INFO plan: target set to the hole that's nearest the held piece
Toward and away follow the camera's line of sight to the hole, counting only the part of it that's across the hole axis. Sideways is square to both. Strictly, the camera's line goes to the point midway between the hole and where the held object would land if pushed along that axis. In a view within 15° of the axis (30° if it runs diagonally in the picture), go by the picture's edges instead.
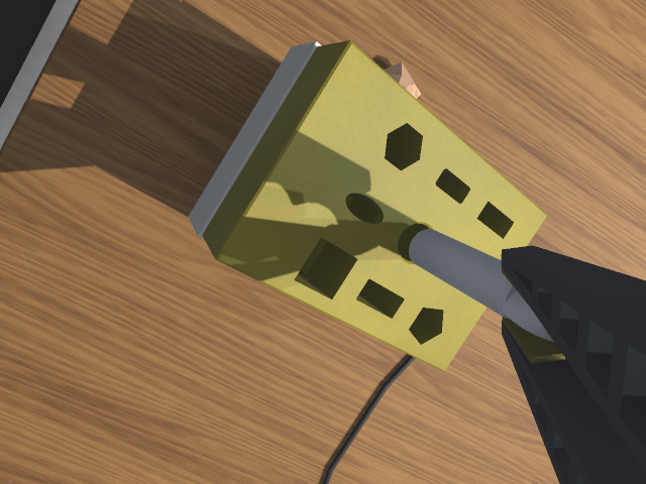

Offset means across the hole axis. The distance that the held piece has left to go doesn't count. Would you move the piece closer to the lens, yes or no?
No

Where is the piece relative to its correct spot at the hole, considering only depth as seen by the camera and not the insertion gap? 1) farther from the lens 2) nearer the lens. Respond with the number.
2

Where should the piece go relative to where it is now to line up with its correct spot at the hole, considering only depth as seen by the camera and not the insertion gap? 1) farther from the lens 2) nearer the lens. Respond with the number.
1
